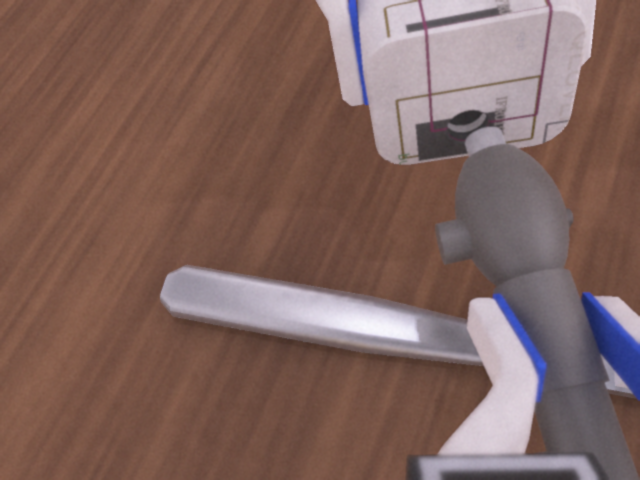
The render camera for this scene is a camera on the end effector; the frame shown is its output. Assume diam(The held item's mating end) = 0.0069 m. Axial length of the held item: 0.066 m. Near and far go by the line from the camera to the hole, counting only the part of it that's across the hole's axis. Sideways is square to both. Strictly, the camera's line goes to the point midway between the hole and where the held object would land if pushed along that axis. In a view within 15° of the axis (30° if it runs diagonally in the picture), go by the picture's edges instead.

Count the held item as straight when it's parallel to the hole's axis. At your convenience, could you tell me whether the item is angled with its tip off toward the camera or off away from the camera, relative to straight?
Toward

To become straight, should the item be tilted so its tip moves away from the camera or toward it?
It should be tilted so its tip moves away from the camera.

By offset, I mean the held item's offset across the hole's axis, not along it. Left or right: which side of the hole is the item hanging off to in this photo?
right

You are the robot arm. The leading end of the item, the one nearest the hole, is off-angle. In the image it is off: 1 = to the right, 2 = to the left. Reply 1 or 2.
2

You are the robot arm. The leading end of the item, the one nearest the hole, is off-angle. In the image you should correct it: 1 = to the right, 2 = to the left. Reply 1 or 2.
1

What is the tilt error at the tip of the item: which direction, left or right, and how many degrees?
Left, 3°
